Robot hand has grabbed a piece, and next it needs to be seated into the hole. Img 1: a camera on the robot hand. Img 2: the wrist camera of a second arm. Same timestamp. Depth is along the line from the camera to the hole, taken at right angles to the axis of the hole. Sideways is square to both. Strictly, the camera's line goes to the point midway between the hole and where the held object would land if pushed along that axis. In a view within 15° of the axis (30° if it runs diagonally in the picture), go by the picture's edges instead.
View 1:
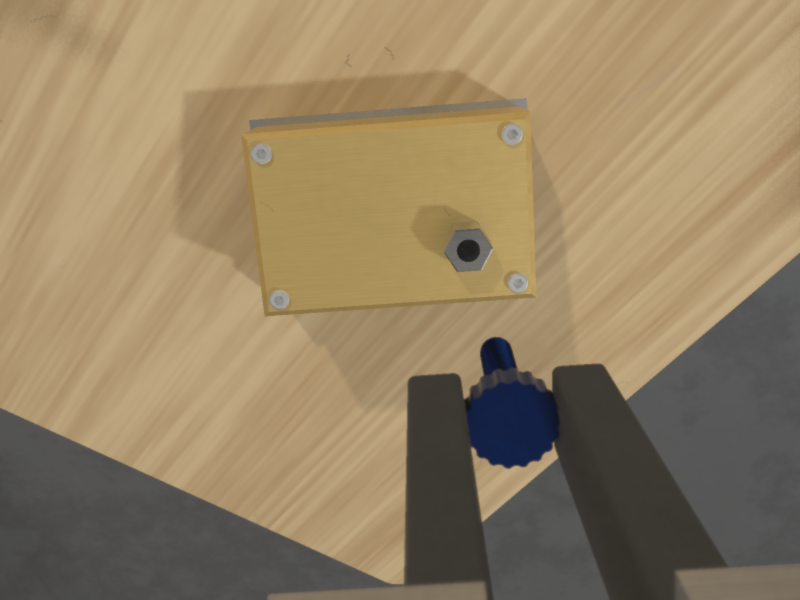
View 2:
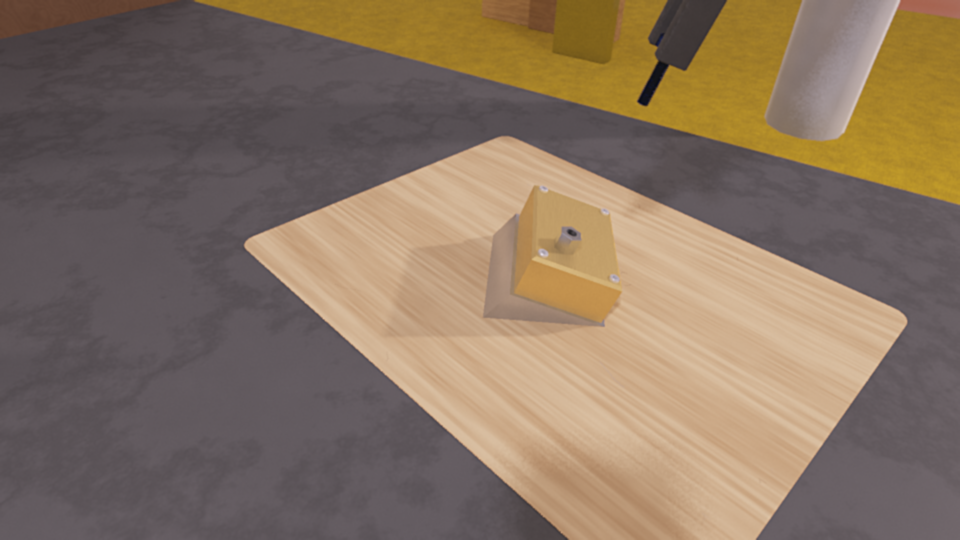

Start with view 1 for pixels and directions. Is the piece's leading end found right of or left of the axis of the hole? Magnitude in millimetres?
right, 0.1 mm
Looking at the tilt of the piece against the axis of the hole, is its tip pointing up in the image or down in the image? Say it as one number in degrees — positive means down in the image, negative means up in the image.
-1
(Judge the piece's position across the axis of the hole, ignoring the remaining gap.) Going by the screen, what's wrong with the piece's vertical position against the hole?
It's low
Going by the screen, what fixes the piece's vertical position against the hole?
Bring it higher
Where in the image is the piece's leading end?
(495, 351)
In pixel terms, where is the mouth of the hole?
(468, 250)
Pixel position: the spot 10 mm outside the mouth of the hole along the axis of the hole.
(470, 259)
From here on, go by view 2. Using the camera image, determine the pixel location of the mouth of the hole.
(571, 232)
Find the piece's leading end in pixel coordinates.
(642, 103)
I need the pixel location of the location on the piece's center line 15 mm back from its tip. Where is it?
(657, 73)
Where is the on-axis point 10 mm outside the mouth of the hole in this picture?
(579, 218)
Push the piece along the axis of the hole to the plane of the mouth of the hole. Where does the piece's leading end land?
(570, 232)
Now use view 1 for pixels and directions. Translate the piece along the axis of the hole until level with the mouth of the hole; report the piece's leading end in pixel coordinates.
(468, 254)
